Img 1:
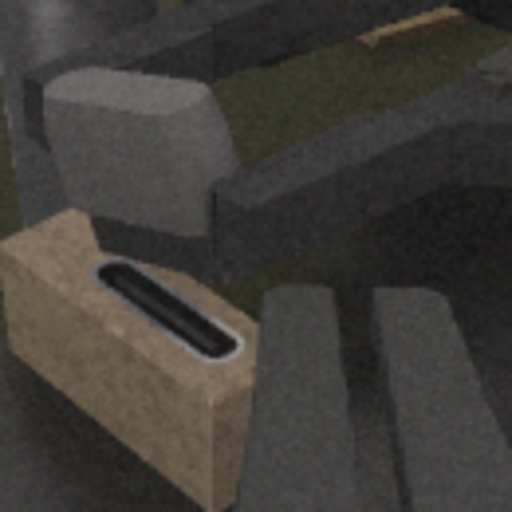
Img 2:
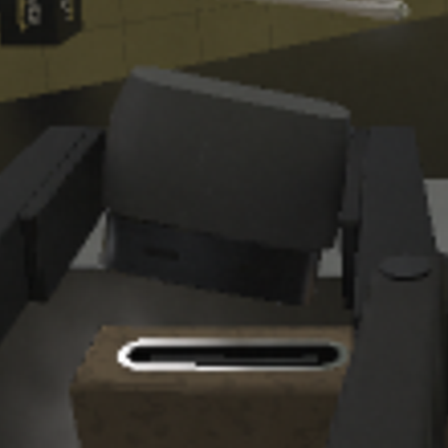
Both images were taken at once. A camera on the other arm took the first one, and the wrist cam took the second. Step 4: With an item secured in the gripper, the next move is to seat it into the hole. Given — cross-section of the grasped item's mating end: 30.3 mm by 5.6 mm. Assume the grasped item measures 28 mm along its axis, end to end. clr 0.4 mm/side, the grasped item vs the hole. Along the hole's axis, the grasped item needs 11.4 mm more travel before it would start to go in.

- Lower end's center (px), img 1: (171, 259)
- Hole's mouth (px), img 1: (164, 308)
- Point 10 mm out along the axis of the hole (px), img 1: (162, 256)
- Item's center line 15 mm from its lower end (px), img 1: (146, 171)
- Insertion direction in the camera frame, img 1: [0.00, 0.74, 0.67]
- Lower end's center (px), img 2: (205, 283)
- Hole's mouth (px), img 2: (232, 355)
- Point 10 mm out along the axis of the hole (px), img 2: (225, 293)
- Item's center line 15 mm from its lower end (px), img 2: (223, 183)
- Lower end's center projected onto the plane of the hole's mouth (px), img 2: (213, 353)
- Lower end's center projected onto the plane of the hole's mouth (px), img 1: (173, 317)

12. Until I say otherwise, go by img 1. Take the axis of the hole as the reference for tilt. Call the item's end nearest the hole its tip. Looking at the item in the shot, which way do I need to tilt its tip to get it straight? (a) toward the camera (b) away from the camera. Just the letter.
b

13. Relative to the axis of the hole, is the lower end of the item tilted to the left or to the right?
Right

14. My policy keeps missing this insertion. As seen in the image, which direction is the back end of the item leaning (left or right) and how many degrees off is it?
Left, 12.5 degrees

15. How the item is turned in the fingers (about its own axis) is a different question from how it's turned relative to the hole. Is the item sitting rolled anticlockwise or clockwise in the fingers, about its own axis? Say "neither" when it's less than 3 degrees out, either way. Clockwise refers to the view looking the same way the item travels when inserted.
Anticlockwise

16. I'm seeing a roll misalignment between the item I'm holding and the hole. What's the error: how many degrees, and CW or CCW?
7.0° CCW

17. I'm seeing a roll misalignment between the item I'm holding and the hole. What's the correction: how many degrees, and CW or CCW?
7.0° CW

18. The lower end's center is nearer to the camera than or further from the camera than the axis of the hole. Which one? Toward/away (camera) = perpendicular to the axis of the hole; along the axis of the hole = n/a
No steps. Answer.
Nearer

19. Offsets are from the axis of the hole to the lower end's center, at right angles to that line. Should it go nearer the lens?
No

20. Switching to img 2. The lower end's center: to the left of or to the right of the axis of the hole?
Left
